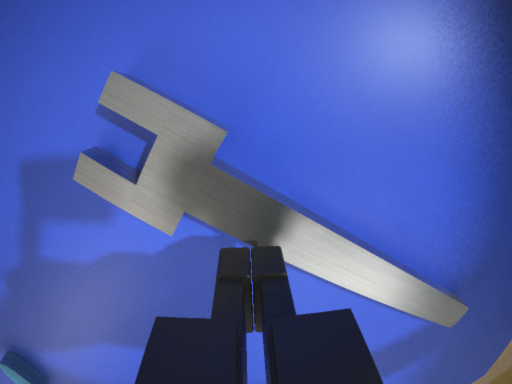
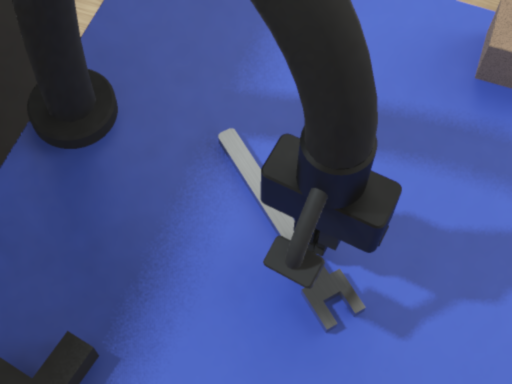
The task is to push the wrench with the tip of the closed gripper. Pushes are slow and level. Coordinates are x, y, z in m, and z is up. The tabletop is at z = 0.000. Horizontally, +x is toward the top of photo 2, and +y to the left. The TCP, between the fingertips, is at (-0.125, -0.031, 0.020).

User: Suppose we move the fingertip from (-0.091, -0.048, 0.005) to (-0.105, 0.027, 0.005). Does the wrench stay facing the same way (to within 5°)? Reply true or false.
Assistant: false
